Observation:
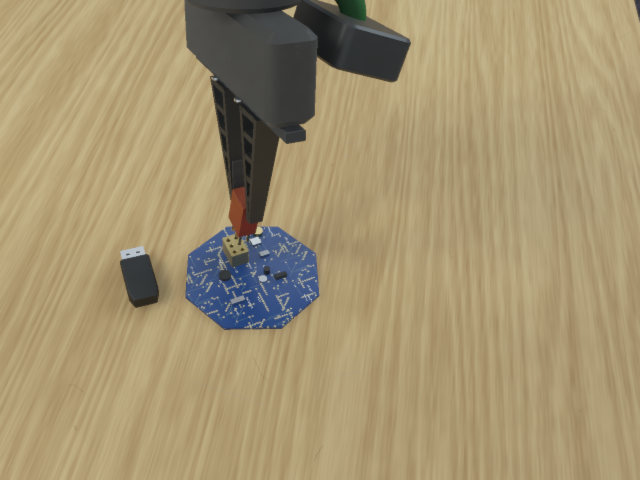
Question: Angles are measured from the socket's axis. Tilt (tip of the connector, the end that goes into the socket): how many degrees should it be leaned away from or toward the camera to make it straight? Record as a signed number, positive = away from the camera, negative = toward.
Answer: -3°
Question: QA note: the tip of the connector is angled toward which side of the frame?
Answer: Left
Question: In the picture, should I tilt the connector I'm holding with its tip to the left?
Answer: No
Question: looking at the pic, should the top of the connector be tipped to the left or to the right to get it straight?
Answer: left
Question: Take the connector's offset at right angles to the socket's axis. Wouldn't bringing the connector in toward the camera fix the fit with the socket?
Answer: Yes
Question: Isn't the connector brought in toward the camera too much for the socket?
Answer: No
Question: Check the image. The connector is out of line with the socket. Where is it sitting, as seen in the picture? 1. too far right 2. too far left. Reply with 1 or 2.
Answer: 1
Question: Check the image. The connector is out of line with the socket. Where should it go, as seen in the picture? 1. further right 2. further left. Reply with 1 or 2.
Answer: 2
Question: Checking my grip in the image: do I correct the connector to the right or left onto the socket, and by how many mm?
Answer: Left, 3.1 mm
